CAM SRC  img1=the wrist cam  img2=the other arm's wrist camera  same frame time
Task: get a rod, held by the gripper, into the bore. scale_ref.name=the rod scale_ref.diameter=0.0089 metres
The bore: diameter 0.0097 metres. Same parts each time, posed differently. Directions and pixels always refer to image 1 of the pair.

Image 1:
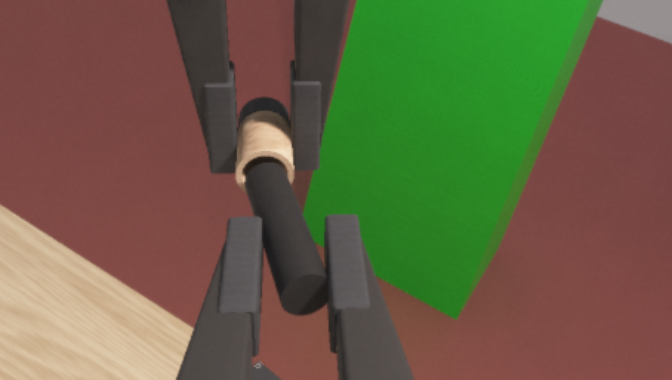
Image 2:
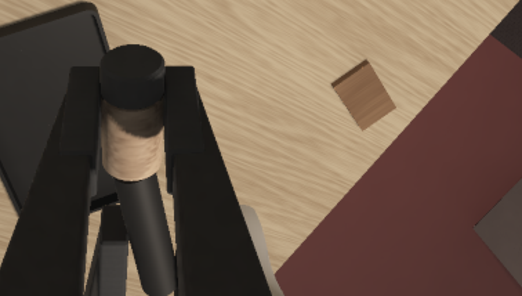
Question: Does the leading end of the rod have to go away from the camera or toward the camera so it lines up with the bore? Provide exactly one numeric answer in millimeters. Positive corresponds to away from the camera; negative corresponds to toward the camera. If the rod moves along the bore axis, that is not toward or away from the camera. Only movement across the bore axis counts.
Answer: 0.2

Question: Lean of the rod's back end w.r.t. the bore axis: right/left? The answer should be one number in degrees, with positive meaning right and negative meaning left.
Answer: 11
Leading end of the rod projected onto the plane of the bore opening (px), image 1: [265, 174]

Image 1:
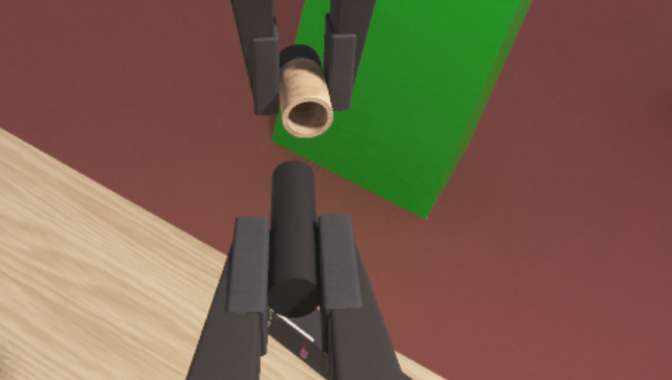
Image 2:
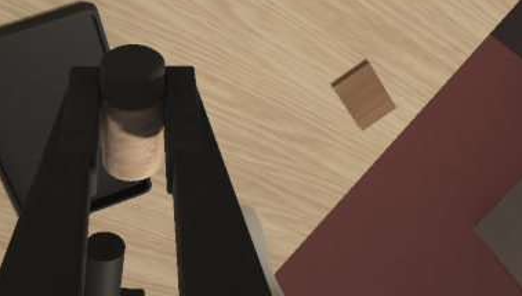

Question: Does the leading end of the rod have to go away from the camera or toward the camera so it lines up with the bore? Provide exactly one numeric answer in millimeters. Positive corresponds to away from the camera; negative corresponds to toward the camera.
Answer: 2.8

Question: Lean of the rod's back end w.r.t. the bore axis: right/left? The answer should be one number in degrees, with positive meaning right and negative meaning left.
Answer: -4
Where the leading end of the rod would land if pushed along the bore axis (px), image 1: [283, 112]

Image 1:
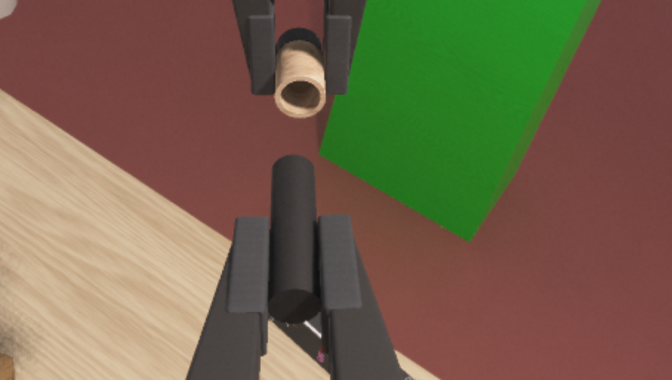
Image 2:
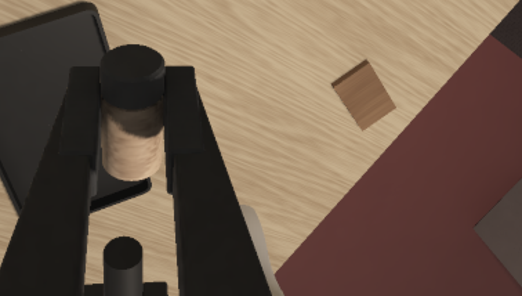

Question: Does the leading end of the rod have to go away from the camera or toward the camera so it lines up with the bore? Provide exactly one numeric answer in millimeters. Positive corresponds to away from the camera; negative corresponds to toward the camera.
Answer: 0.2

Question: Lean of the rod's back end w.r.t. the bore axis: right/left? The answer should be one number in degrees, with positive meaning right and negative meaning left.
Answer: 0
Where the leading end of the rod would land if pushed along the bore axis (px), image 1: [292, 97]

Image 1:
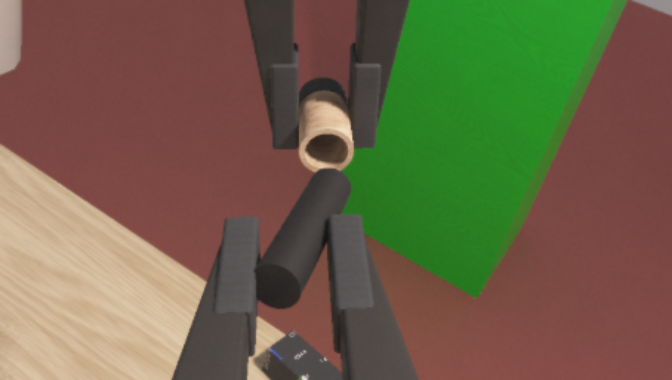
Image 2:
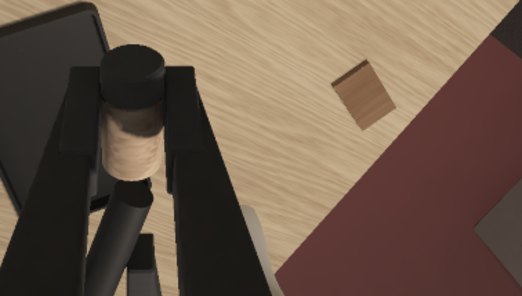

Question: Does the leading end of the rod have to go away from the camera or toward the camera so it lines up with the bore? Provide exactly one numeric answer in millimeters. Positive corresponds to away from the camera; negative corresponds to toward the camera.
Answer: -1.4

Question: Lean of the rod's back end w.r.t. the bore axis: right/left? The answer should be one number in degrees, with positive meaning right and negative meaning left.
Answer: -18
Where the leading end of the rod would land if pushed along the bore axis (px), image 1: [328, 156]
